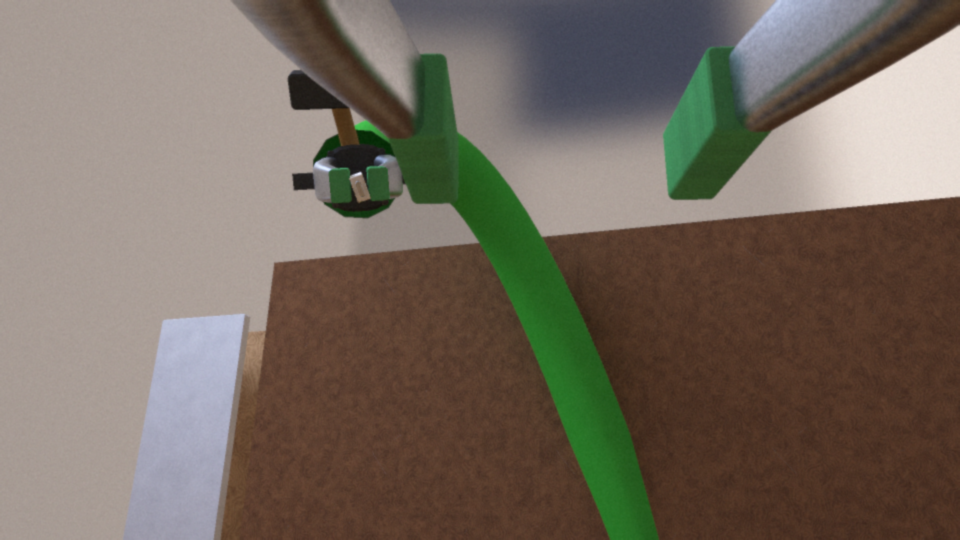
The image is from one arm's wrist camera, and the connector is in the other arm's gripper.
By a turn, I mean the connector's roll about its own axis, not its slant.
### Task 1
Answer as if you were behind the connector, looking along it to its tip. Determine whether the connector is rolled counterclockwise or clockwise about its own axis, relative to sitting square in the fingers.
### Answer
Clockwise
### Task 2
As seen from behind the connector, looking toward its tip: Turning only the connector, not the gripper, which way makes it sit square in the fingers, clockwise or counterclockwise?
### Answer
Counterclockwise
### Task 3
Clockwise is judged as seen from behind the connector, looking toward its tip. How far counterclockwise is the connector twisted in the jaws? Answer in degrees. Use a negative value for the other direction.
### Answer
-16
